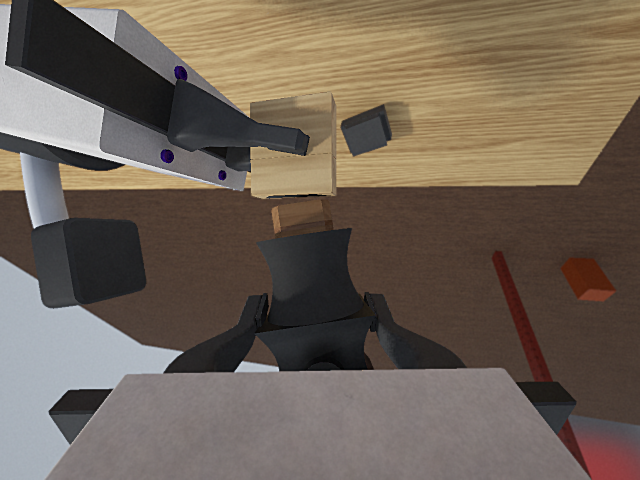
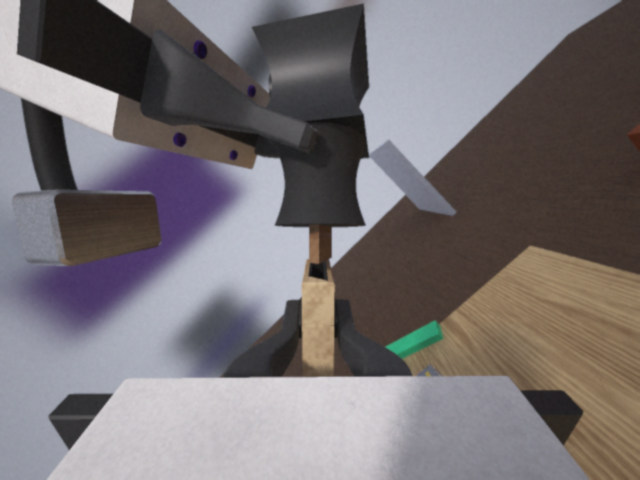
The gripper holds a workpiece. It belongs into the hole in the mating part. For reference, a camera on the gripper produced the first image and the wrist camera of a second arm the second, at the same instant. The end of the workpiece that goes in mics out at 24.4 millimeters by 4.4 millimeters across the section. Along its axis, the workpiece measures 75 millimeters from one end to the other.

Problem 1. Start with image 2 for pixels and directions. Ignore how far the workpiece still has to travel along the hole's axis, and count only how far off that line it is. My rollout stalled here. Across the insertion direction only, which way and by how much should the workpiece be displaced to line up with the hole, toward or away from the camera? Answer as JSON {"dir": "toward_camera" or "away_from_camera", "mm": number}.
{"dir": "toward_camera", "mm": 1.8}

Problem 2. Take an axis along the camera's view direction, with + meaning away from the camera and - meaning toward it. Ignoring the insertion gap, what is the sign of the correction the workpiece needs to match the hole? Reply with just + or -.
-

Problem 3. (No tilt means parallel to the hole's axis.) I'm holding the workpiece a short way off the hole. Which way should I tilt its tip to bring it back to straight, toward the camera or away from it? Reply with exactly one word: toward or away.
away

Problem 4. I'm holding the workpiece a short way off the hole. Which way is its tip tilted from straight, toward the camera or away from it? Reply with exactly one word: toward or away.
toward

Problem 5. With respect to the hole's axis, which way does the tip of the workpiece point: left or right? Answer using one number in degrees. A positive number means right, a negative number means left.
0

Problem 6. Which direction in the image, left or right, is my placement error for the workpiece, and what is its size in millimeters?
Right, 1.1 mm

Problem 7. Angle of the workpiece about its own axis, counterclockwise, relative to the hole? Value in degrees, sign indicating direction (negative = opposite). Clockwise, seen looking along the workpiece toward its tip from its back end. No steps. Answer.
-14
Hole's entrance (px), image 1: [294, 196]
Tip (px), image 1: [299, 203]
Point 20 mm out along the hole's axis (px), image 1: [294, 245]
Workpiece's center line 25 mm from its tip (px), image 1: [308, 264]
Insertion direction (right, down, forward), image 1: [-0.01, -1.00, -0.04]
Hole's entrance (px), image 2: [317, 268]
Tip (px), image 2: [320, 260]
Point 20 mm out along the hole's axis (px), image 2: [317, 215]
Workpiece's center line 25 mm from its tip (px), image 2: [320, 195]
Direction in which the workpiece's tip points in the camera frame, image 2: [0.00, 1.00, 0.01]
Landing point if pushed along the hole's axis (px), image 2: [320, 267]
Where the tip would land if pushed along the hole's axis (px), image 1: [299, 196]

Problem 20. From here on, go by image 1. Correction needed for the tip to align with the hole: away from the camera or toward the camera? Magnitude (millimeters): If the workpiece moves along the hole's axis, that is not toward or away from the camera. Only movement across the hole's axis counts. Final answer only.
0.5 mm toward
